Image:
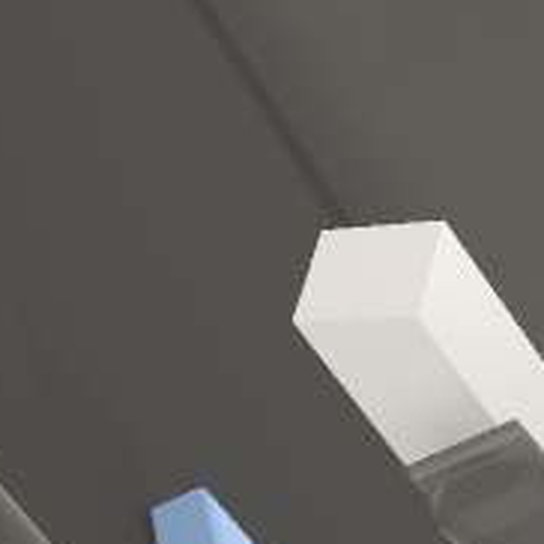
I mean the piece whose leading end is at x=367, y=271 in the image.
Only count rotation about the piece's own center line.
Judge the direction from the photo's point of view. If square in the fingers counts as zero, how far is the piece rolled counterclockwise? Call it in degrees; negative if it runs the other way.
-31.0
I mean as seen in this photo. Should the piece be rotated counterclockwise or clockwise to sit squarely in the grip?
counterclockwise
